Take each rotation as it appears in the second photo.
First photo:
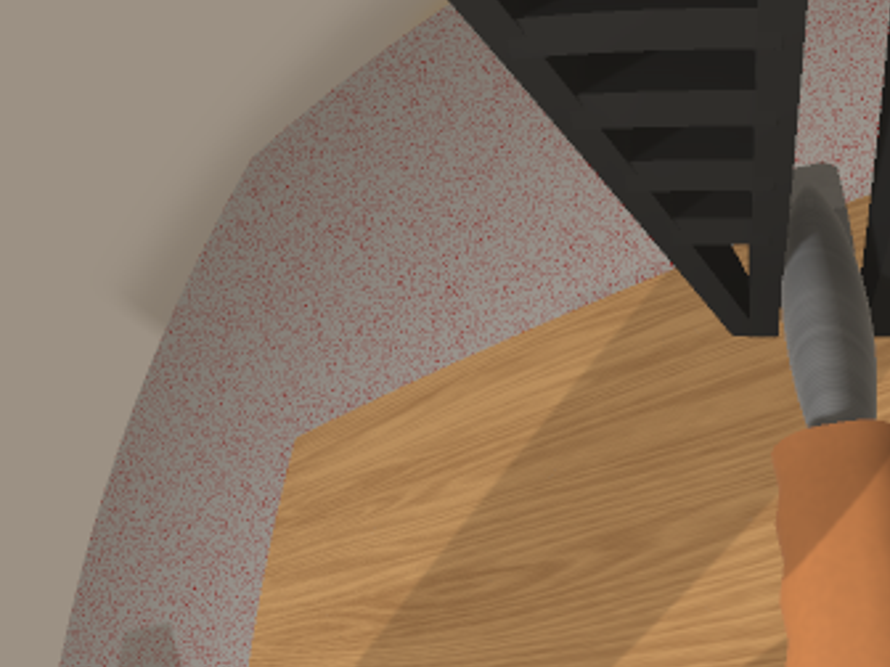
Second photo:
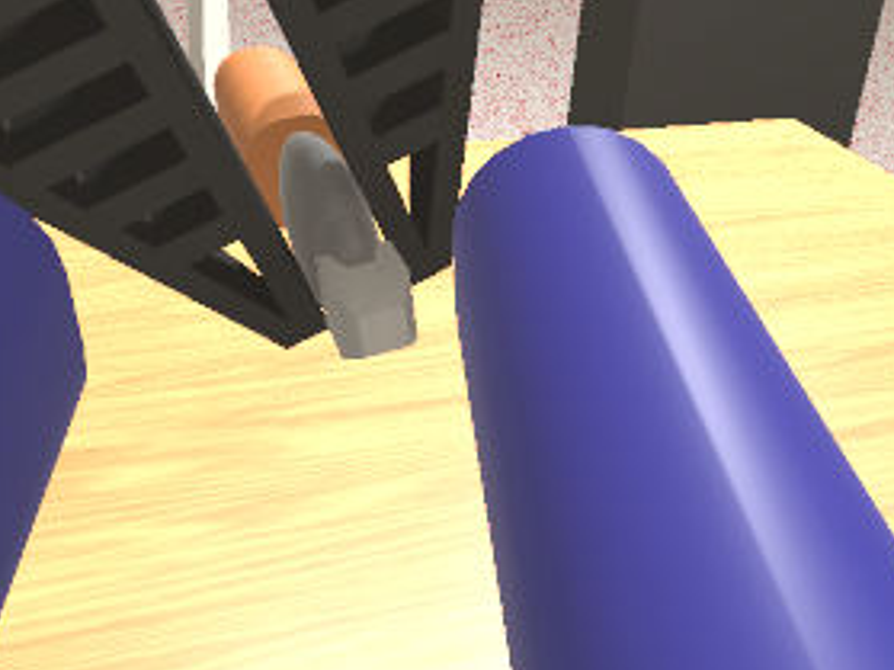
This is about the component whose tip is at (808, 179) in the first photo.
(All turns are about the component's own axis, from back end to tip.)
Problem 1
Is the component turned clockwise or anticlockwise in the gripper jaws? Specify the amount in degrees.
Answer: 16° clockwise

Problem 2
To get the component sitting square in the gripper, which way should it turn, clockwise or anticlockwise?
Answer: Anticlockwise

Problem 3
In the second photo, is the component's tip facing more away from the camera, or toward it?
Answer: Toward
